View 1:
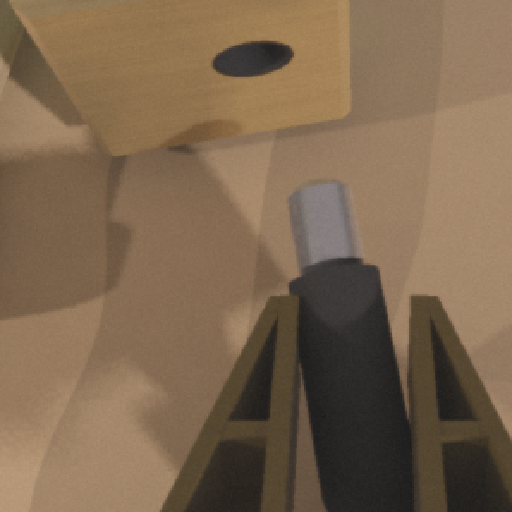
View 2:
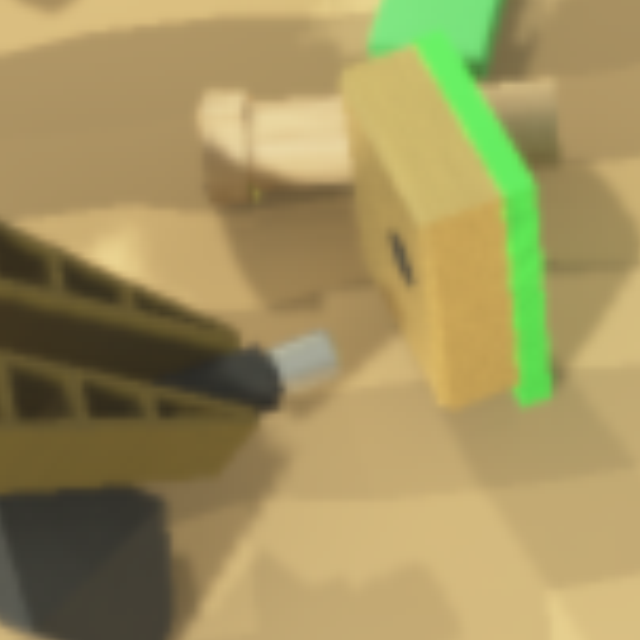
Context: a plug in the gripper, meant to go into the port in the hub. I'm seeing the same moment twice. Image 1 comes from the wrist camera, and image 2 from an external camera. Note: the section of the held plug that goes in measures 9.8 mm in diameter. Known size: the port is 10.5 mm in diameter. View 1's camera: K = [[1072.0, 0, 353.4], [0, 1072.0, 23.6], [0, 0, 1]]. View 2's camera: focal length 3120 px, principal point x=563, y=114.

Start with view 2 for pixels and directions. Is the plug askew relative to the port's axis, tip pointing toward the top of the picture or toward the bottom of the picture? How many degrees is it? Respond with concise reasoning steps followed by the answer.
Tip at x=336, y=350
20 mm back along its center line: x=238, y=387
If it were straight, that would be at x=237, y=386
The difference has a component of 0.6 px toward the bottom of the picture
At about 5.31 px/mm, that's 0.6 / 5.31 = 0.1 mm
Its rear end leans asin(0.1 / 20) = 0° that way
=> 0°

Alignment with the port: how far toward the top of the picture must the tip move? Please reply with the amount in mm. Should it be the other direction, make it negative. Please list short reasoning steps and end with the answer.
Tip at x=336, y=350, port at x=401, y=257
Gap along the axis ≈ 16.9 mm
Pushed straight in, it lands at x=418, y=319
Its miss has a component of 64.1 px toward the bottom of the picture
Scale that way ≈ 5.25 px/mm
Offset = 64.1 / 5.25 = 12.2 mm
=> 12.2

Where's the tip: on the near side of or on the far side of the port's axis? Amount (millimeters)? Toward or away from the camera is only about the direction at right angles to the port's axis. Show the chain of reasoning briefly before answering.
View 2: tip at x=336, y=350, port at x=401, y=257
View 1: tip at x=317, y=185, port at x=253, y=59
Let g be the gap along the axis, d the offset away from view 2's camera, and s the offset downward in view 2
s ≈ 12.2 mm
In view 2 it looks 17.5 mm out along the axis: 0.98 g + 0.18 d = 17.5
In view 1 it looks 6.7 mm across the axis (right is positive): -0.6 d + 0.8 s = 6.7
Solving: g = 16.9 mm, d = 5.1 mm
=> Far side, 5.1 mm
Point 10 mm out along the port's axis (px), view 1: x=262, y=122
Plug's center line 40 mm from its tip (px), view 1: x=367, y=468
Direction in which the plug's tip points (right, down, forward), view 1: [-0.18, -0.88, 0.44]
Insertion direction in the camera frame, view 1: [-0.18, -0.88, 0.44]
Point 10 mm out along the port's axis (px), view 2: x=352, y=275
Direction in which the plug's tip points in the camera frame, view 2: [0.91, -0.33, 0.25]
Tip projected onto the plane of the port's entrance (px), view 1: x=299, y=83
